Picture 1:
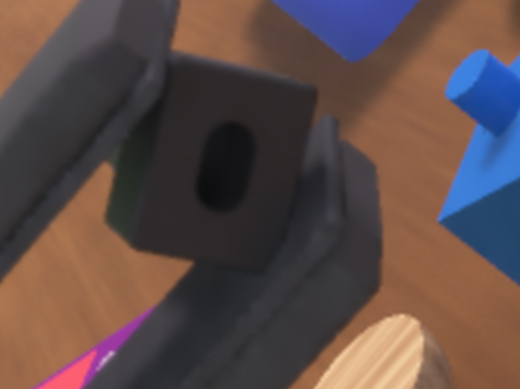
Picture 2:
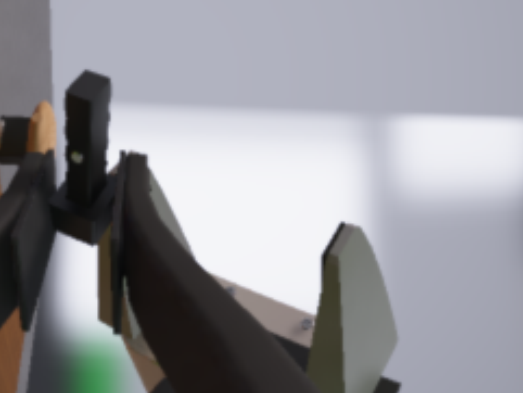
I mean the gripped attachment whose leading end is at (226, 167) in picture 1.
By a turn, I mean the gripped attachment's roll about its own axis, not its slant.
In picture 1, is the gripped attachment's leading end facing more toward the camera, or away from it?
toward
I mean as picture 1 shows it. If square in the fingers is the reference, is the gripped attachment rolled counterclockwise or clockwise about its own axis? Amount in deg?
counterclockwise, 24.4°
